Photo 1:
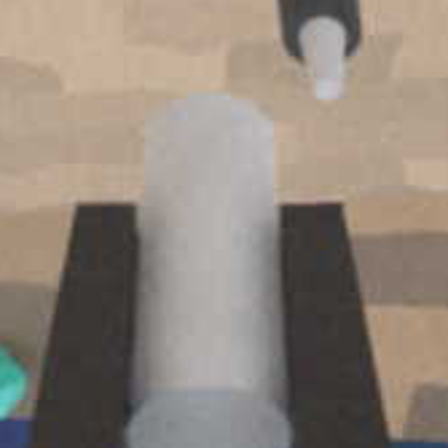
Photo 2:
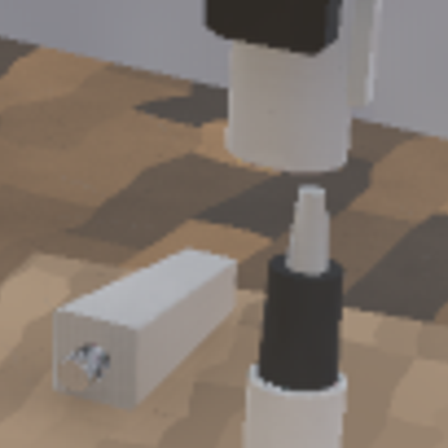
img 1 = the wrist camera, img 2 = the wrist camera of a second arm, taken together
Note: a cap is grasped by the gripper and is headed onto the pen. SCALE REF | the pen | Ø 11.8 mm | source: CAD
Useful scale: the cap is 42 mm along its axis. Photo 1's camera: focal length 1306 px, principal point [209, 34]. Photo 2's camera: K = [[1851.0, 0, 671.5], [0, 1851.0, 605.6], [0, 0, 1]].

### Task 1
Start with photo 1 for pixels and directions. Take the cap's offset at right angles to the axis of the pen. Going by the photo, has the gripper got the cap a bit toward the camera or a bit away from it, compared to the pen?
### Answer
A bit toward the camera, 1 mm.
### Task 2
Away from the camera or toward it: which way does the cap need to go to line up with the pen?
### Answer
away
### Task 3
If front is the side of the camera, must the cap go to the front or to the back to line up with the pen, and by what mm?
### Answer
To the back, 1 mm.
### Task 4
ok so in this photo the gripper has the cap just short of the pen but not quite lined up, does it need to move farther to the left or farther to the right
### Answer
farther to the right
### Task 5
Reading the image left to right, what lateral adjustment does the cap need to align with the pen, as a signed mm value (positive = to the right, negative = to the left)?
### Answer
+15 mm
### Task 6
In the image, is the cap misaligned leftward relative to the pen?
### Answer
Yes
